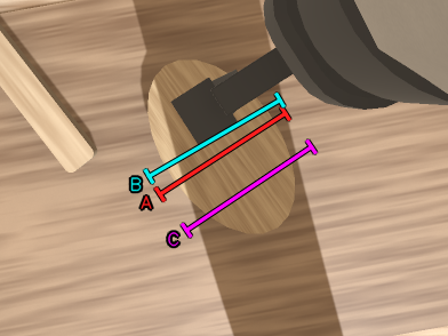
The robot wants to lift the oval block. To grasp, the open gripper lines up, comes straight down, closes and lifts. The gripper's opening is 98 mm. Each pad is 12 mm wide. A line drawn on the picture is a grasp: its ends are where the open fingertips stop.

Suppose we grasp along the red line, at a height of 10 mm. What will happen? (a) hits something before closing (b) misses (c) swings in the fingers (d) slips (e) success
e
